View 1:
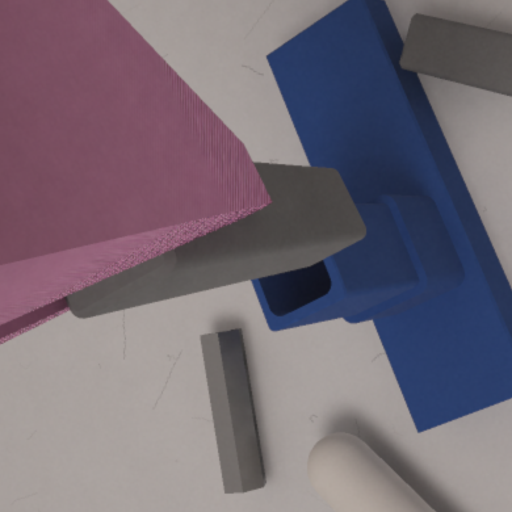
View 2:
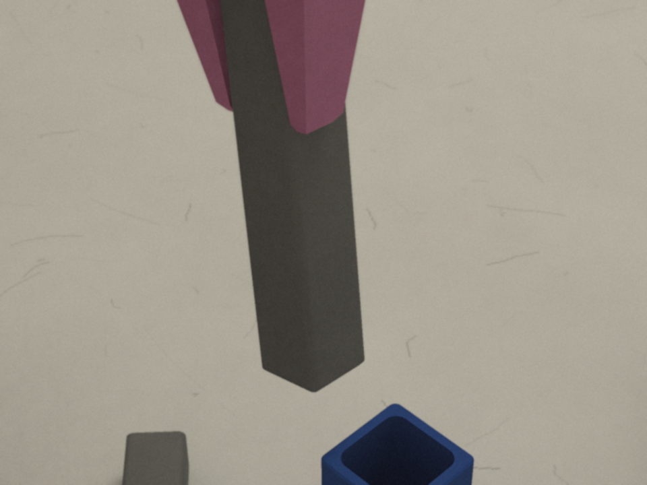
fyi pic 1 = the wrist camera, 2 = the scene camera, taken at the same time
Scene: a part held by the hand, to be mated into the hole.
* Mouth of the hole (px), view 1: (289, 268)
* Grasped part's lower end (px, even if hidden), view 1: (320, 217)
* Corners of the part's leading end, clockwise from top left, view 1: (277, 202), (334, 171), (364, 232), (306, 262)
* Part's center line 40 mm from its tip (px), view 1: (236, 224)
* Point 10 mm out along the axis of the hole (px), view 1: (261, 271)
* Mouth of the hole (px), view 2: (397, 458)
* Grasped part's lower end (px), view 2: (313, 367)
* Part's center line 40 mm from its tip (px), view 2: (295, 170)
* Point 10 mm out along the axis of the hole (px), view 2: (399, 421)
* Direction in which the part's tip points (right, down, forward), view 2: [0.07, 0.89, 0.45]
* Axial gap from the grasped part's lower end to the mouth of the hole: 13 mm
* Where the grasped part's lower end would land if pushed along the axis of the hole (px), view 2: (314, 414)
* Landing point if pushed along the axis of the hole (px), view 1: (354, 216)
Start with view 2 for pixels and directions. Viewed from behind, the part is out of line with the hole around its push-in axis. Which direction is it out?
Counterclockwise
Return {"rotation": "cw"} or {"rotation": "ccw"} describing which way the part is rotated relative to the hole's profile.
{"rotation": "ccw"}
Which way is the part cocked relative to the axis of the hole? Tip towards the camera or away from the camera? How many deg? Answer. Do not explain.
Towards, 13°
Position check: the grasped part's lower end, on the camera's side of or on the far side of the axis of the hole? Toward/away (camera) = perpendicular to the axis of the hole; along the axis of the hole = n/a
Far side
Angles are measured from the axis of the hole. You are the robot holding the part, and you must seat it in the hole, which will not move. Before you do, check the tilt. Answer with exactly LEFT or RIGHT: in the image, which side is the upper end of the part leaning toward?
LEFT
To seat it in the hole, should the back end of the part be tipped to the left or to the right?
right
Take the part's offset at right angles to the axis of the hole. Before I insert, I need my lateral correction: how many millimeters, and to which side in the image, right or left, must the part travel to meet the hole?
16 mm, right
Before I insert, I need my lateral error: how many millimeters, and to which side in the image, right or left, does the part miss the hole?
16 mm, left
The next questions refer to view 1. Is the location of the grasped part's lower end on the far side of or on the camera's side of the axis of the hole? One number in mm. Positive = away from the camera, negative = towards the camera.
-16
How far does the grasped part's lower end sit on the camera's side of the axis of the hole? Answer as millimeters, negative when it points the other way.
+16
